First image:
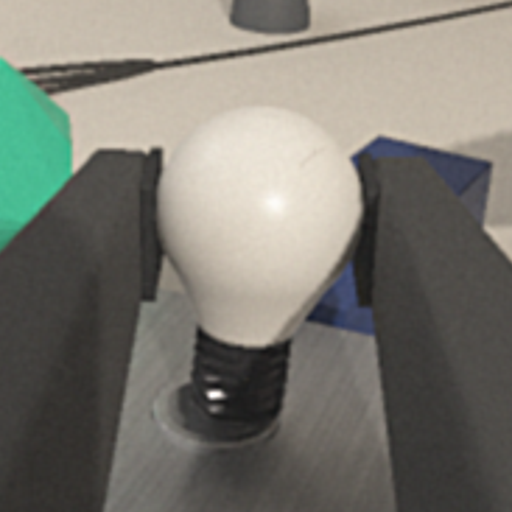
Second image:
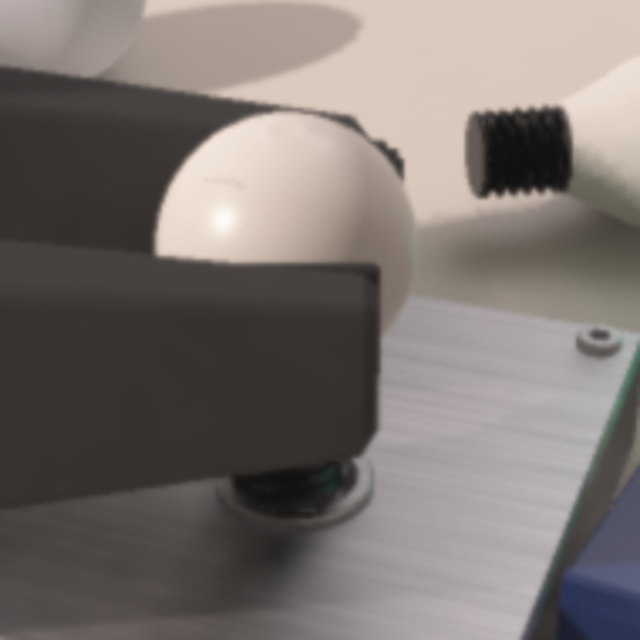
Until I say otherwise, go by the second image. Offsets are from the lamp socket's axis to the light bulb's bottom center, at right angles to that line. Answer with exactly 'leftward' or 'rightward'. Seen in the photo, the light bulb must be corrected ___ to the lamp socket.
rightward
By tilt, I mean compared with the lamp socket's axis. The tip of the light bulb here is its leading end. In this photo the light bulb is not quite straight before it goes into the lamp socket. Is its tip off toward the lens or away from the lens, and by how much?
Away from the lens, 3°
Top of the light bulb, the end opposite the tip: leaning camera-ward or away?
Camera-ward
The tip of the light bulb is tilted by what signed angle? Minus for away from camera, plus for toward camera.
-3°
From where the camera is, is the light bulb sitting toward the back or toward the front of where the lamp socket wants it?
front
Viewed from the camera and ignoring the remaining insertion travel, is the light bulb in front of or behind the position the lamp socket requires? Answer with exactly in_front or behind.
in_front
